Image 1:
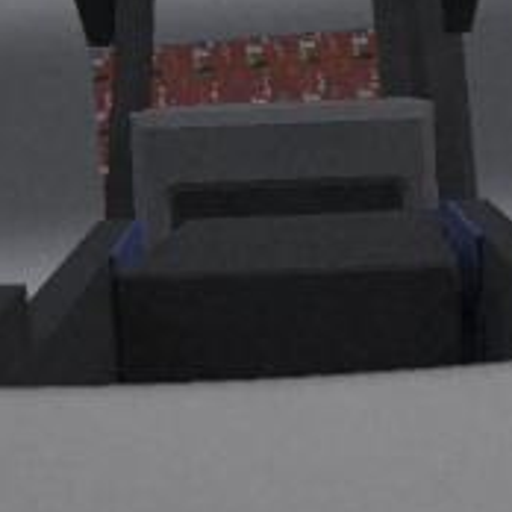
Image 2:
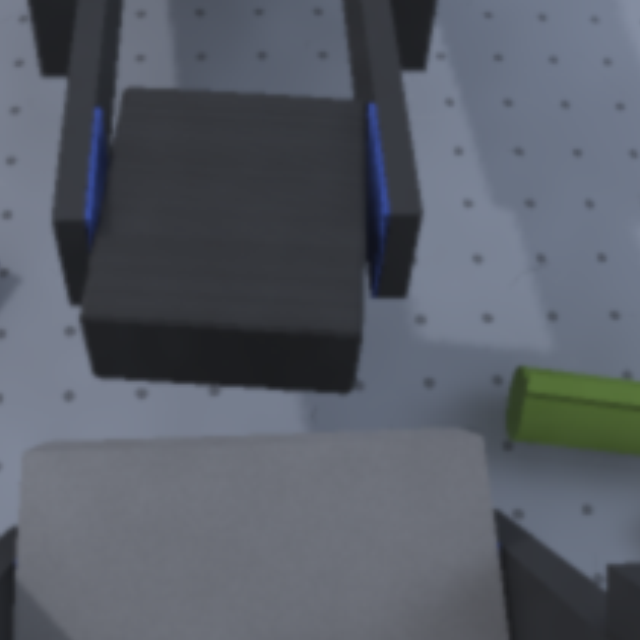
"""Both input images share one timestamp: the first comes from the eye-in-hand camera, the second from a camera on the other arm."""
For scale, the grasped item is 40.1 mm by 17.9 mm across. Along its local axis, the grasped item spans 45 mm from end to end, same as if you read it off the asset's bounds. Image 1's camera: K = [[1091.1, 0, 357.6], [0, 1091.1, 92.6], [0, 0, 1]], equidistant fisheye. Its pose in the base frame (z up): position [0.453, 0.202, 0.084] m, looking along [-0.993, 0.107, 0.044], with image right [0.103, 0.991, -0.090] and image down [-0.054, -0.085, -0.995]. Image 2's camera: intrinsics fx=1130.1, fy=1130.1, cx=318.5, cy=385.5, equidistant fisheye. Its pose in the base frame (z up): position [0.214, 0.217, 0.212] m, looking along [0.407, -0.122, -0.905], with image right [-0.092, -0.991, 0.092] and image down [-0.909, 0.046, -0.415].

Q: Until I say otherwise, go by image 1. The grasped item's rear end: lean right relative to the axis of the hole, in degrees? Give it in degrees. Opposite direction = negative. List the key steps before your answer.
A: Leading end at [315, 270]
30 mm back along its center line: [298, 315]
If it were straight, that would be at [322, 313]
The difference has a component of 23.9 px left
At about 7.83 px/mm, that's 23.9 / 7.83 = 3.1 mm
Its rear end leans asin(3.1 / 30) = 6° that way, so its leading end points right
So: -6
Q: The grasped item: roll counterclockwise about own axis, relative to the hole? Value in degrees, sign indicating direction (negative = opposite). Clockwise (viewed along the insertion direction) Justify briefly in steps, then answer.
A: Across its leading end, its midline runs from [191, 274] to [440, 265]
Matched to the hole, that would run from [191, 273] to [441, 266]
So it's rolled about 1° counterclockwise
So: 1
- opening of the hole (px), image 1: [288, 242]
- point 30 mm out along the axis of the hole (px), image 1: [289, 273]
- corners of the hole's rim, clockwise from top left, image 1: [168, 192], [403, 183], [406, 289], [174, 299]
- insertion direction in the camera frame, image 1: [-0.07, -0.02, 1.00]
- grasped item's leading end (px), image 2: [220, 358]
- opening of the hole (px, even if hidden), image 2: [253, 503]
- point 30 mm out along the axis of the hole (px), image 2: [247, 314]
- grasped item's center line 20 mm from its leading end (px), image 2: [232, 247]
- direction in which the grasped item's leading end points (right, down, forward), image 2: [-0.04, 0.87, -0.48]
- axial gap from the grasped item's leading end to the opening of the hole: 23.2 mm
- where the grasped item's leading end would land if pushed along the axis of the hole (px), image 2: [223, 506]
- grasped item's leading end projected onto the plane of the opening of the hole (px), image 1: [311, 246]
